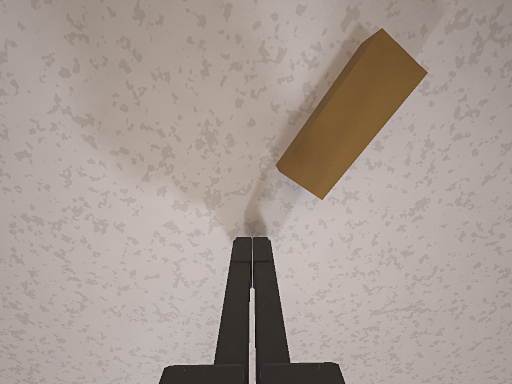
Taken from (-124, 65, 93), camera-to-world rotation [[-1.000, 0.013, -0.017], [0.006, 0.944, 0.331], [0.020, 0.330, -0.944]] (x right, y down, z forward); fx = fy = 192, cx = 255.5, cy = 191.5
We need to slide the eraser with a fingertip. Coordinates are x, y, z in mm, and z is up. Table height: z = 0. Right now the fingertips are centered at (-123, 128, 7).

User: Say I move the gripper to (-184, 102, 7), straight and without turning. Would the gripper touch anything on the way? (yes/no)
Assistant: no

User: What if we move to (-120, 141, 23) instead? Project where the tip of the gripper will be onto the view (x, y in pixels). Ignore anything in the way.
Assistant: (246, 294)

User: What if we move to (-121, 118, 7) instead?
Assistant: (248, 232)

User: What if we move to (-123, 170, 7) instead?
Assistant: (252, 308)
